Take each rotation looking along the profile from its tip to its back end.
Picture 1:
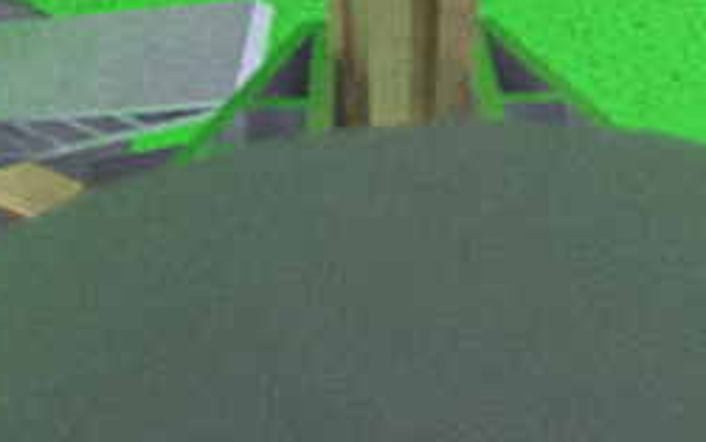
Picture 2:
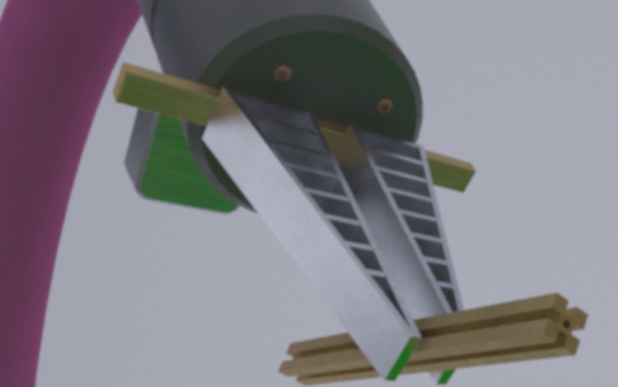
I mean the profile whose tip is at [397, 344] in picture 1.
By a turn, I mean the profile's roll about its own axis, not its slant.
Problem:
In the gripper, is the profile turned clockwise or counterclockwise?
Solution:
Clockwise
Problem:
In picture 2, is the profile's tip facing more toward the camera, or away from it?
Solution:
Toward
